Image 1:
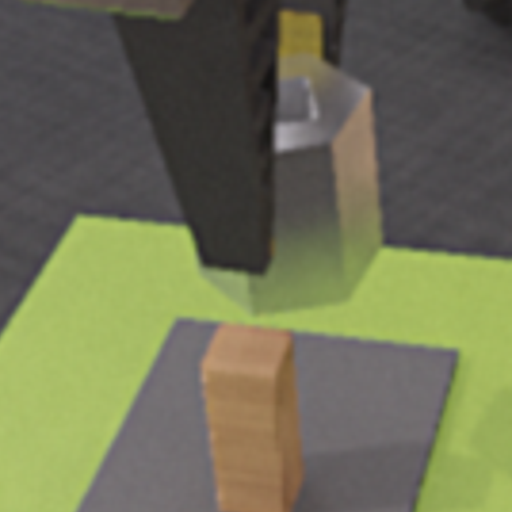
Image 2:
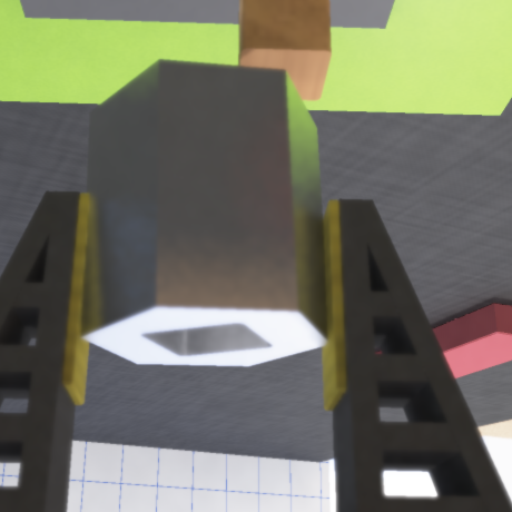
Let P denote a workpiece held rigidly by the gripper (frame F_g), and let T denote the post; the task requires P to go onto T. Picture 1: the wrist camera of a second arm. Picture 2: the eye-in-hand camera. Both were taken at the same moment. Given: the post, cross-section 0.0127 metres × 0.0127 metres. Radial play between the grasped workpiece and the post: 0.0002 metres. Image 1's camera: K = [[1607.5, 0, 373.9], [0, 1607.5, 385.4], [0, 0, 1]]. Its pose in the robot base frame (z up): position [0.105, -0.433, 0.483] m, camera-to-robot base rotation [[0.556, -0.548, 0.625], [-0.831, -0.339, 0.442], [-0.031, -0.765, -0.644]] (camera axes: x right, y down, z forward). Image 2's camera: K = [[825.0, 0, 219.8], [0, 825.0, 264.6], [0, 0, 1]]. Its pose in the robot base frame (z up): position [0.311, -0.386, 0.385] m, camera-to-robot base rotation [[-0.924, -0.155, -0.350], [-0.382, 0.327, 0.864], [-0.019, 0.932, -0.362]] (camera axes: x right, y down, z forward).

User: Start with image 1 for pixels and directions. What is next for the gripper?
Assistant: Tilt the workpiece's tail end 2° right, pivoting on its leading end. Twist it 22° clockwise, as seen from its tail end. Move the workpiece 8.6 mm left and 8.7 mm closer to the camera. Then guide it straight on.
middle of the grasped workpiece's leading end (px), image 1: (291, 262)
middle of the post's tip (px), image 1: (247, 349)
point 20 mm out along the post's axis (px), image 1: (237, 251)
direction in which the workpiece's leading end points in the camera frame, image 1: [0.07, 0.74, 0.66]
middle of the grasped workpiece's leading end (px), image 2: (206, 118)
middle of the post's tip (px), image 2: (282, 75)
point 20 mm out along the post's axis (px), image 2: (284, 199)
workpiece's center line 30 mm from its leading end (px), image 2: (208, 333)
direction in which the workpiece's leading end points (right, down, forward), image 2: [-0.02, -0.94, 0.33]
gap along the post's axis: 10.8 mm
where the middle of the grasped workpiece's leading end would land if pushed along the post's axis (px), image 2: (207, 51)
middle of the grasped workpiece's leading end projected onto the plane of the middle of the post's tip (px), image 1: (295, 313)
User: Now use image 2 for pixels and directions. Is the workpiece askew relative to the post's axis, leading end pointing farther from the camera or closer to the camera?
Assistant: closer
